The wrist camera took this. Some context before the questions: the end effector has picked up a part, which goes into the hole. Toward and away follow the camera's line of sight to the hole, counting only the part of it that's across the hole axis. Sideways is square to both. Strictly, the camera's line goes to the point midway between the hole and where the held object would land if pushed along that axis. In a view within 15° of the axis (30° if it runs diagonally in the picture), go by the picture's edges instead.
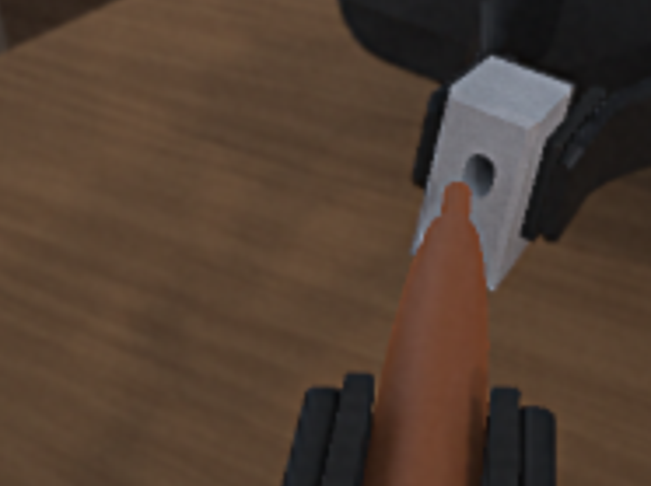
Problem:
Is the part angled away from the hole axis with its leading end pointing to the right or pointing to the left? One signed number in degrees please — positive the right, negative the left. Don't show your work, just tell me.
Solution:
-19
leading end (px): x=457, y=199
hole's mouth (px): x=478, y=176
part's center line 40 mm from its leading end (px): x=426, y=450
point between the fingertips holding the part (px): x=427, y=438
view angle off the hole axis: 33°
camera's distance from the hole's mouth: 13.0 cm
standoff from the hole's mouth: 7.5 mm
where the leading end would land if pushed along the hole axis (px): x=479, y=176
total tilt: 21°
